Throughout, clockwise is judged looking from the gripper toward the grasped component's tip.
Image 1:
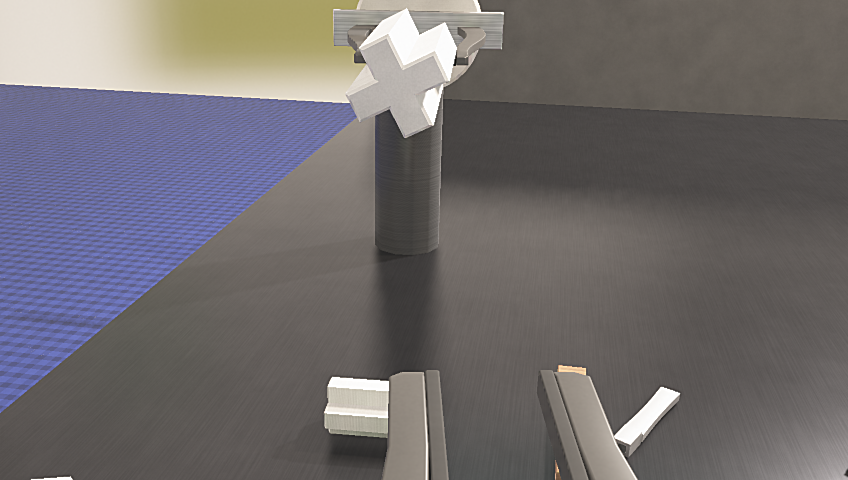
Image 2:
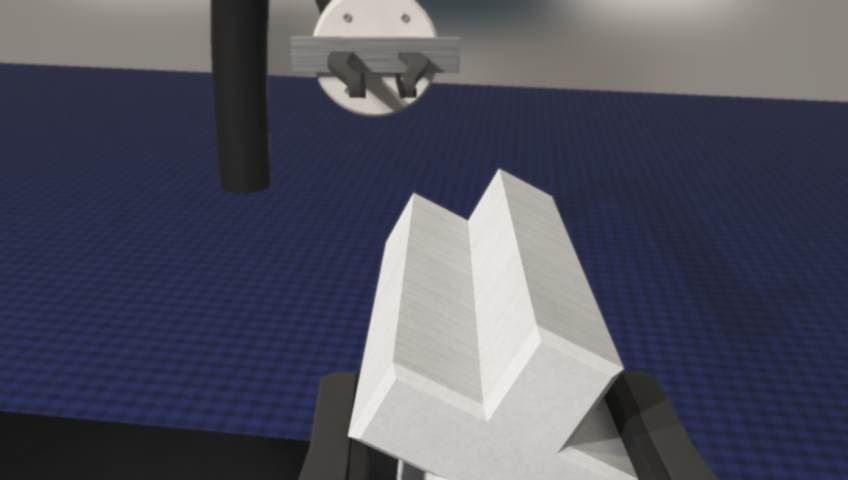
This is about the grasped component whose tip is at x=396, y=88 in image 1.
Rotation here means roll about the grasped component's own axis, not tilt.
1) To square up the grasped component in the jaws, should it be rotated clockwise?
No
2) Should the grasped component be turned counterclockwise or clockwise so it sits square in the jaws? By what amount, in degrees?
Counterclockwise, 27°
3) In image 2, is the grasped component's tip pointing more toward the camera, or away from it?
Away
